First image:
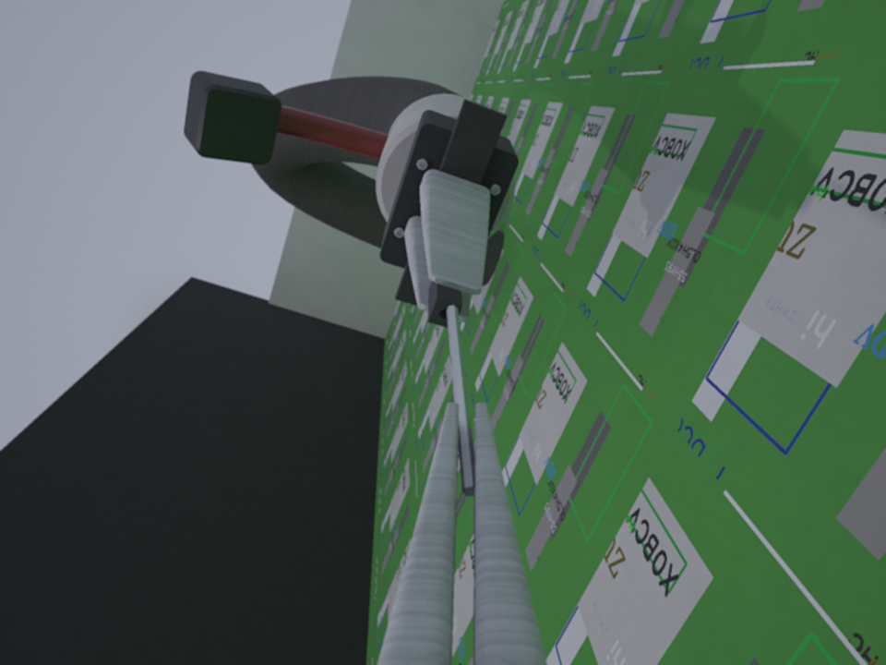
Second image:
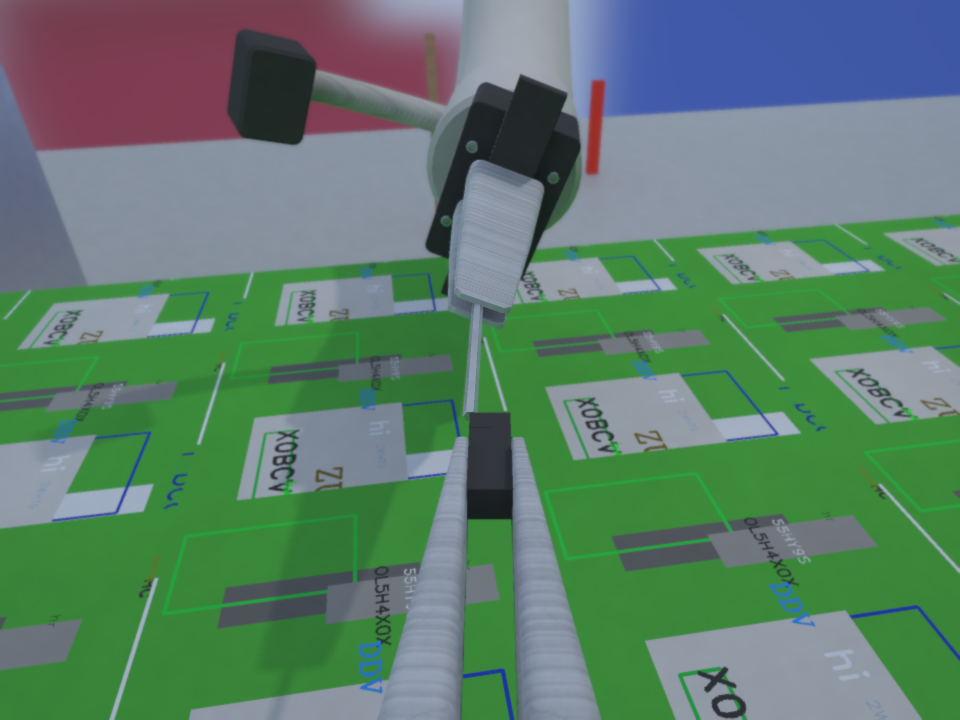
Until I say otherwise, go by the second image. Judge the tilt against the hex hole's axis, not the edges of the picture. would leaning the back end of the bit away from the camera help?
no
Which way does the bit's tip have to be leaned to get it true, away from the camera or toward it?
Away
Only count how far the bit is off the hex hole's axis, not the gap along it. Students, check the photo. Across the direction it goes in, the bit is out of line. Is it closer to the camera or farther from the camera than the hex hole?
Farther
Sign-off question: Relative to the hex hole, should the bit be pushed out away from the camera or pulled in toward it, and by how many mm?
In toward the camera, 0.7 mm
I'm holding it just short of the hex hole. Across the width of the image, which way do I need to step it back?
To the right.
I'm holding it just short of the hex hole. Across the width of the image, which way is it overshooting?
To the left.
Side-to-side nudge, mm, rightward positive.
4.7 mm
